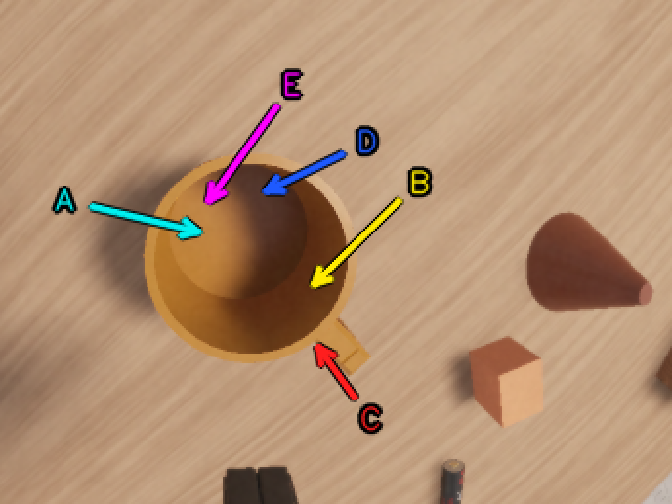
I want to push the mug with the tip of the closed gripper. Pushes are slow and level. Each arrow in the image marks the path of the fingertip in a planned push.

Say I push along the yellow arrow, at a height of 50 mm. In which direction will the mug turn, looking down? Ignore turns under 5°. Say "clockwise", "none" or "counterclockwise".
clockwise
